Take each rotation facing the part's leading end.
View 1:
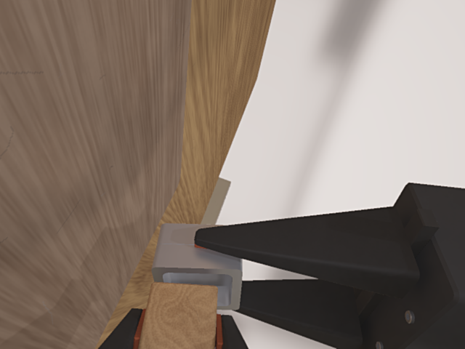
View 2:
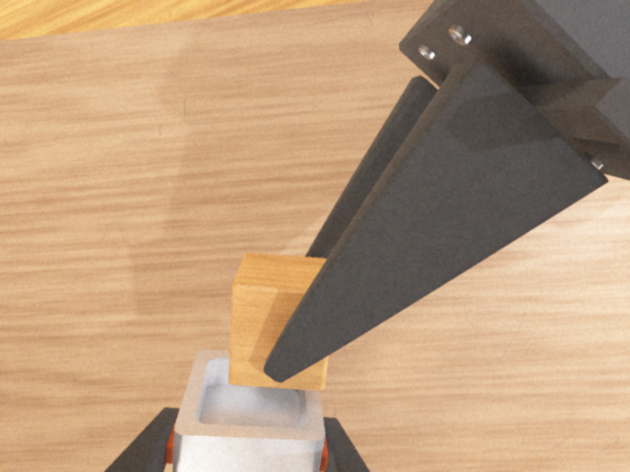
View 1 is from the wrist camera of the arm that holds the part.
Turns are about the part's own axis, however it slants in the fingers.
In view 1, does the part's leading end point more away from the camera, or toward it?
Away
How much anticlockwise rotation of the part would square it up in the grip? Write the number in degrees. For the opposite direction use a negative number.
3
